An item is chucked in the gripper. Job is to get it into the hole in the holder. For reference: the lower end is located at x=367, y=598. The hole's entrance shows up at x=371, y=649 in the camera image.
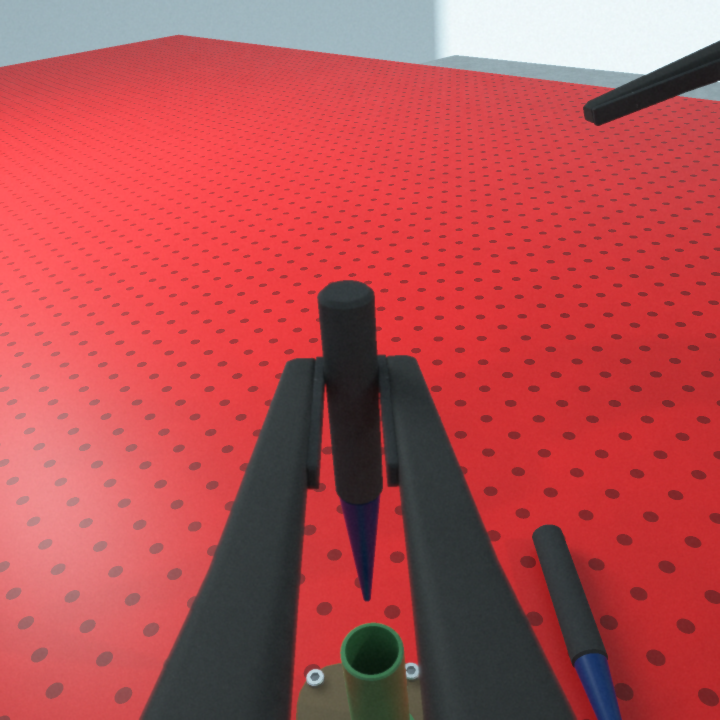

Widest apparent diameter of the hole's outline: 54 px
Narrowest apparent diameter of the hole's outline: 48 px
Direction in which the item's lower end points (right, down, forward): [0.05, 0.84, 0.54]
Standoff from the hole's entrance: 2.0 mm

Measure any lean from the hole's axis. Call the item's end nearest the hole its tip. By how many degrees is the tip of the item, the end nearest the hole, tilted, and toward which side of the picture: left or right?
2.0° to the left

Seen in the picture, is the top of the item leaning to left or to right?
right

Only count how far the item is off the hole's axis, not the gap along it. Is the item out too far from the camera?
Yes

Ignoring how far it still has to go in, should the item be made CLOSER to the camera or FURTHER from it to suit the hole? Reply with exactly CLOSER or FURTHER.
CLOSER
